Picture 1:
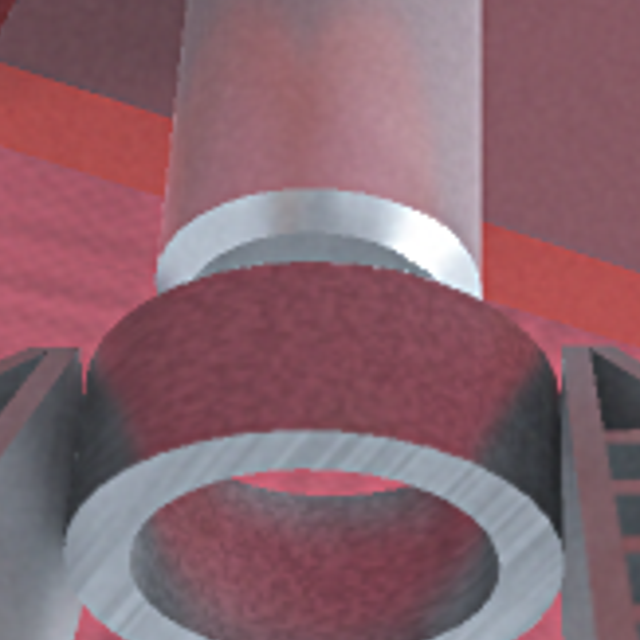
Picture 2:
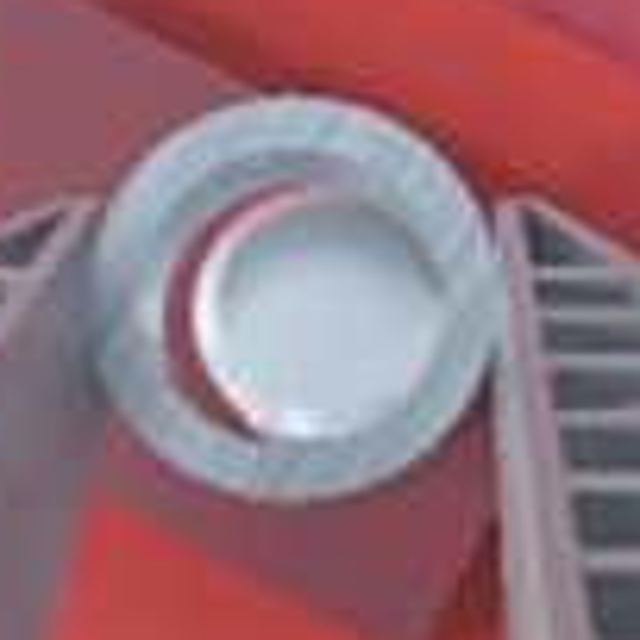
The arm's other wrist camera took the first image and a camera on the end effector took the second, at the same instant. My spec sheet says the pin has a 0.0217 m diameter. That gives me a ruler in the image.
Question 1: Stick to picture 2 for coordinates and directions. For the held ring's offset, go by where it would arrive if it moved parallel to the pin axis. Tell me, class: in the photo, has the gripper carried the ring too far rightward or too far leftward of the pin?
It has carried it too far leftward.

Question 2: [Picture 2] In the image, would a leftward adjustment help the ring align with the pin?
No

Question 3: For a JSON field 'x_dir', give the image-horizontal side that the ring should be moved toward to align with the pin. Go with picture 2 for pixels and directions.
right

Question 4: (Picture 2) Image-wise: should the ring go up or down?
Up
